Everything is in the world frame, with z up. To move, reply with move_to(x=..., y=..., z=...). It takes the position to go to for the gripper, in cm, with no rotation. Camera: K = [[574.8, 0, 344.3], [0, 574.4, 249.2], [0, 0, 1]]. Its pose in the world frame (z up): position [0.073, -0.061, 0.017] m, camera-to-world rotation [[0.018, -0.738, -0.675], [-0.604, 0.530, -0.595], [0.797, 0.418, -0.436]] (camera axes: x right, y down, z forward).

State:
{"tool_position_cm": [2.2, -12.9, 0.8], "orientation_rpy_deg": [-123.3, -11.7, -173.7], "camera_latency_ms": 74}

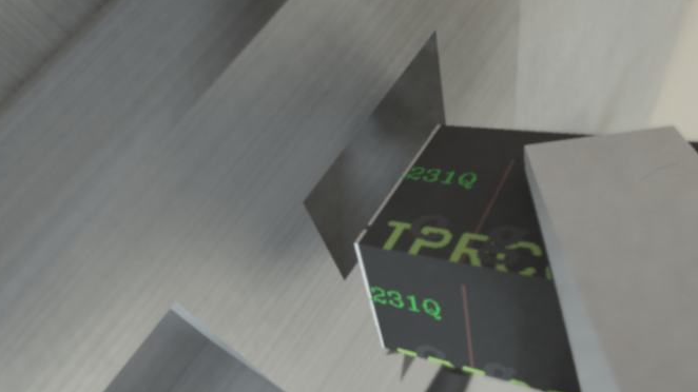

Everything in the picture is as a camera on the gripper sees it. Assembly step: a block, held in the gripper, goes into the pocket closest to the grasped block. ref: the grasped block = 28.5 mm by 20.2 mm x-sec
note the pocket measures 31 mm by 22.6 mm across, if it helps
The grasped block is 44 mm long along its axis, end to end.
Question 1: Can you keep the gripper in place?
move_to(x=2.2, y=-12.9, z=0.8)
